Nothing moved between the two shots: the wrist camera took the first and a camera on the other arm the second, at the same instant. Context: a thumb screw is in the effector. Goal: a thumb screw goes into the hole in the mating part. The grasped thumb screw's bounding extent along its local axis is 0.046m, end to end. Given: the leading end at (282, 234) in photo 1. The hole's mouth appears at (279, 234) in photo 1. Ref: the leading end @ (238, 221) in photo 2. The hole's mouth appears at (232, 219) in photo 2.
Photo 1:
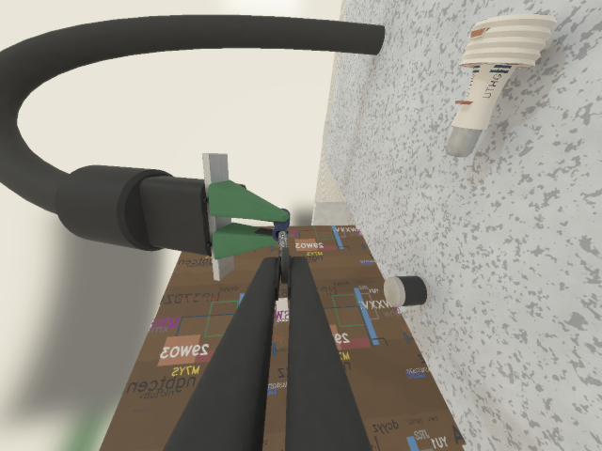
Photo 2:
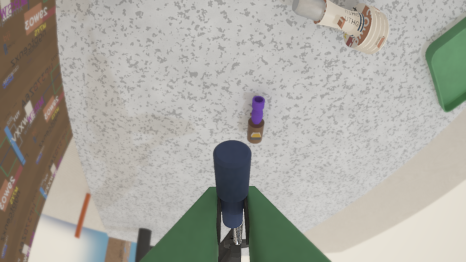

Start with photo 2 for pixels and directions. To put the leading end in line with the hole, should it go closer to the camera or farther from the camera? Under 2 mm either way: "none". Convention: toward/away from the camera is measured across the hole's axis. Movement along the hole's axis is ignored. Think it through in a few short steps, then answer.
Photo 2: leading end at (238, 221), hole at (232, 219)
Photo 1: leading end at (282, 234), hole at (279, 234)
Let g be the gap along the axis, d the offset away from photo 2's camera, and s the offset to the right in photo 2
s ≈ 3.1 mm
In photo 2 it looks 1.1 mm out along the axis: 0.46 g - 0.89 d + 0.03 s = 1.1
In photo 1 it looks 1.8 mm across the axis (right is positive): 0.98 d - 0.2 s = 1.8
Solving: g = 7.0 mm, d = 2.5 mm
=> closer

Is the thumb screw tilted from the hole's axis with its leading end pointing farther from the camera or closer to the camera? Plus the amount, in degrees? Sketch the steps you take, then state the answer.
Leading end at (238, 221)
30 mm back along its center line: (237, 239)
If it were straight, that would be at (237, 243)
The difference has a component of 3.6 px farther from the camera
At about 1.48 px/mm, that's 3.6 / 1.48 = 2.4 mm
Its rear end leans asin(2.4 / 30) = 5° that way, so its leading end points closer to the camera
=> closer, 5 degrees

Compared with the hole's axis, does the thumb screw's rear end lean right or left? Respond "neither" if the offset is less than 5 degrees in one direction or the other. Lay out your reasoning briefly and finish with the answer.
Leading end at (238, 221)
30 mm back along its center line: (237, 239)
If it were straight, that would be at (237, 243)
The difference has a component of 0.1 px left
At about 1.66 px/mm, that's 0.1 / 1.66 = 0.1 mm
Its rear end leans asin(0.1 / 30) = 0° that way
=> neither
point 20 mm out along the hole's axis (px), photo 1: (277, 247)
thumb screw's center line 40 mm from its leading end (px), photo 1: (284, 265)
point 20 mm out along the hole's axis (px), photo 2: (232, 236)
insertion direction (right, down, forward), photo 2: [0.00, -0.75, -0.67]
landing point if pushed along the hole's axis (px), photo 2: (239, 215)
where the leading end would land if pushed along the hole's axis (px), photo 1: (282, 230)

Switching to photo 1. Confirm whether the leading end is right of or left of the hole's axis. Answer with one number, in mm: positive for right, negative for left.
1.8

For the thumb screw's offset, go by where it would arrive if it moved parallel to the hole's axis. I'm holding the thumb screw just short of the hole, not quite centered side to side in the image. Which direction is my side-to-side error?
Rightward.

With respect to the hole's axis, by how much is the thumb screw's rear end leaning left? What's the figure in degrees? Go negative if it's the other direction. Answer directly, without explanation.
-5

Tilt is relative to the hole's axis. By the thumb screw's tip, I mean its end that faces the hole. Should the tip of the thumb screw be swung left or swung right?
It should be swung right.
